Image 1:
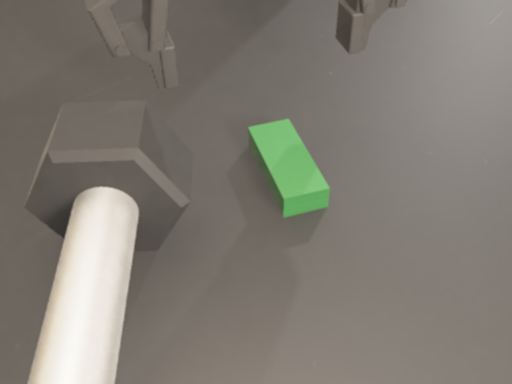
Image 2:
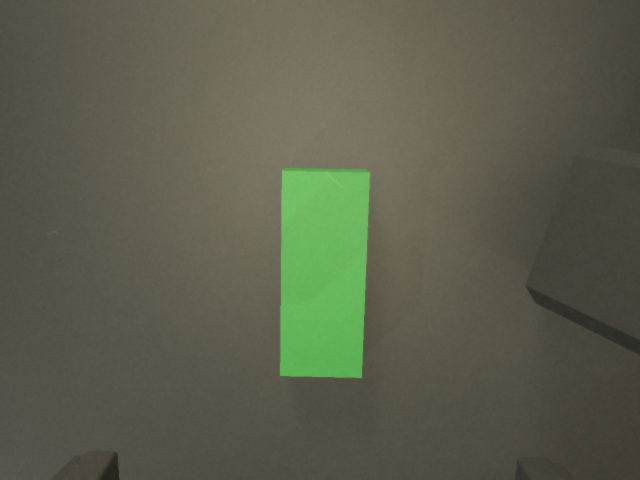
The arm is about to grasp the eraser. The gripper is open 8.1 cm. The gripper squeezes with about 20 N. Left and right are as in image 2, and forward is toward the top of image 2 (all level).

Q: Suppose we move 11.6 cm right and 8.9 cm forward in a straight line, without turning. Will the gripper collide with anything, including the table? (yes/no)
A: yes
